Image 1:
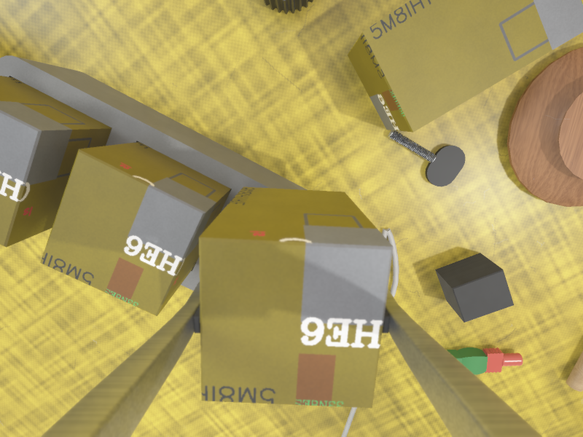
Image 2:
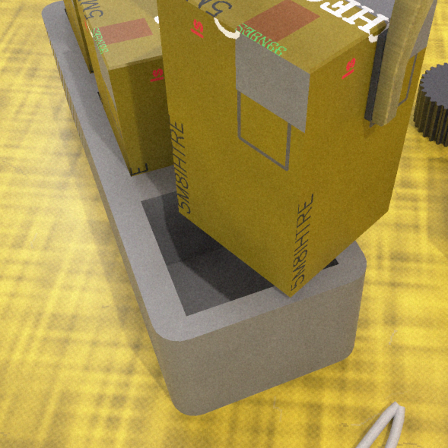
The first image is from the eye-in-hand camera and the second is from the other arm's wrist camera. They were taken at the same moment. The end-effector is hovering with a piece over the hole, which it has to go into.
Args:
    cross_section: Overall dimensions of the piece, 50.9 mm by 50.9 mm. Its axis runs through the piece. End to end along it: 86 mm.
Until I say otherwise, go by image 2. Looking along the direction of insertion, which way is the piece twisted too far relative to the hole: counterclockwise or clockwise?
counterclockwise
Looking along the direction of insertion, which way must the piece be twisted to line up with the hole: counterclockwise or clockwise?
clockwise
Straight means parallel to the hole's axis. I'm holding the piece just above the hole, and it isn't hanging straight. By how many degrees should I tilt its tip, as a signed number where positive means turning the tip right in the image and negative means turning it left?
2°
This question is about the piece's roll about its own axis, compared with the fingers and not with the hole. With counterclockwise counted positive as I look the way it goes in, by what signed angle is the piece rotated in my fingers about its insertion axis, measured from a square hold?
-3°
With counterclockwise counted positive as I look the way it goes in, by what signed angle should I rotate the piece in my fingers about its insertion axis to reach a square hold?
3°
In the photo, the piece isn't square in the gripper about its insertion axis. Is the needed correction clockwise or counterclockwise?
Counterclockwise
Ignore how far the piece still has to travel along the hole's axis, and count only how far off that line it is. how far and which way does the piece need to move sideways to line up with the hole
16.7 mm left
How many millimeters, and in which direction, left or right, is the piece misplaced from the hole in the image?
16.7 mm, right
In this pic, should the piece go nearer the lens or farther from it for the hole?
Nearer
